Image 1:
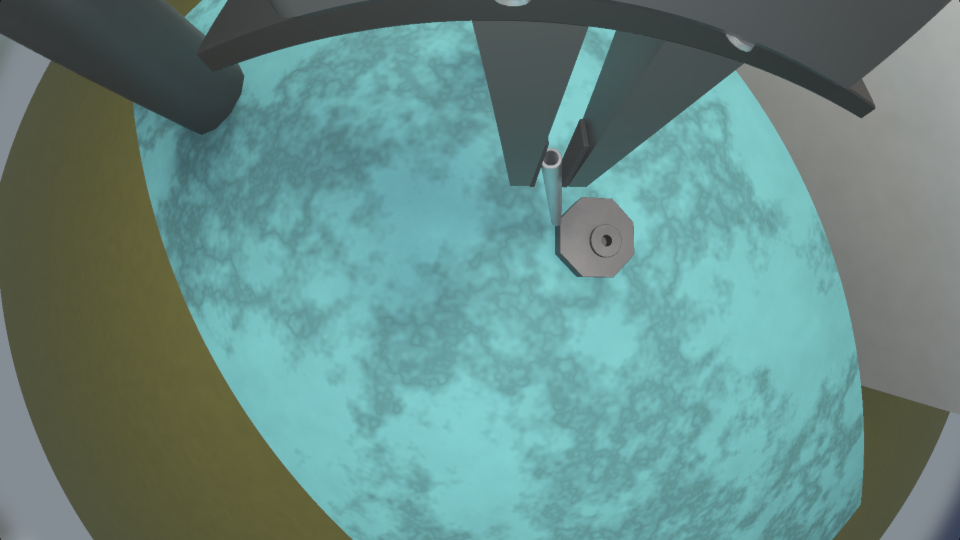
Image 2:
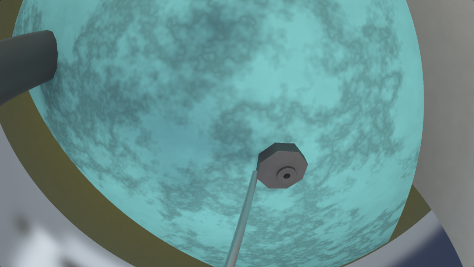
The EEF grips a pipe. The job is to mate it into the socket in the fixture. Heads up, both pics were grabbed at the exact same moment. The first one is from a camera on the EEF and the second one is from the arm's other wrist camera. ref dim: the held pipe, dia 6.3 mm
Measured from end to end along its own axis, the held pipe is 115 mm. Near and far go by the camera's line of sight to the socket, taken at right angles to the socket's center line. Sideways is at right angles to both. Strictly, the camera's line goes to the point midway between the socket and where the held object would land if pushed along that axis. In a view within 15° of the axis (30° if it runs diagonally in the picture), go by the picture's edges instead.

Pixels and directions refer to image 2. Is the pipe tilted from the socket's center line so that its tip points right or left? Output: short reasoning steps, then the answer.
Tip at (255,172)
50 mm back along its center line: (244,216)
If it were straight, that would be at (259,217)
The difference has a component of 14.2 px left
At about 1.37 px/mm, that's 14.2 / 1.37 = 10.4 mm
Its back end leans asin(10.4 / 50) = 12° that way, so its tip points right
So: right
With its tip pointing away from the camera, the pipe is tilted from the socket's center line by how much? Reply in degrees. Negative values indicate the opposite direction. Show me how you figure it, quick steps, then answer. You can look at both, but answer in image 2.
Tip at (255,172)
50 mm back along its center line: (244,216)
If it were straight, that would be at (259,217)
The difference has a component of 2.9 px toward the camera
At about 0.75 px/mm, that's 2.9 / 0.75 = 3.9 mm
Its back end leans asin(3.9 / 50) = 4° that way, so its tip points away from the camera
So: 4
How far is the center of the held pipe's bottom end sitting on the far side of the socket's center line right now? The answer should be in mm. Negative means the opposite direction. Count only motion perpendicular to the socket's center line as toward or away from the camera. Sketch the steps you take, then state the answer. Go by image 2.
Image 2: tip at (255,172), socket at (286,176)
Image 1: tip at (556,221), socket at (606,240)
Let g be the gap along the axis, d the offset away from image 2's camera, and s the offset to the right in image 2
s ≈ -29.8 mm
In image 2 it looks -11.6 mm out along the axis: 0.71 g + 0.7 d + 0.08 s = -11.6
In image 1 it looks -18.8 mm across the axis (down is positive): 1.0 d - 0.08 s = -18.8
Solving: g = 7.9 mm, d = -21.2 mm
So: -21.2
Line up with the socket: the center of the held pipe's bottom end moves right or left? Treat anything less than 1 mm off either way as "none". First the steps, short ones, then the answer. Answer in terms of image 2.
Tip at (255,172), socket at (286,176)
Gap along the axis ≈ 7.8 mm
Pushed straight in, it lands at (255,167)
Its miss has a component of 29.5 px left
Scale that way ≈ 0.99 px/mm
Offset = 29.5 / 0.99 = 29.8 mm
So: right
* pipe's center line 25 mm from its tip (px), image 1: (555,213)
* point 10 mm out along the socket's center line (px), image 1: (612,239)
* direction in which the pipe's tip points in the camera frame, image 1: [0.23, 0.01, 0.97]
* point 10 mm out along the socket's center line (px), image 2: (288,182)
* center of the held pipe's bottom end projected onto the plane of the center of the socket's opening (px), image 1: (553,222)
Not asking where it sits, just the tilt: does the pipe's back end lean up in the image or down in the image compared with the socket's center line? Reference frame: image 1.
up
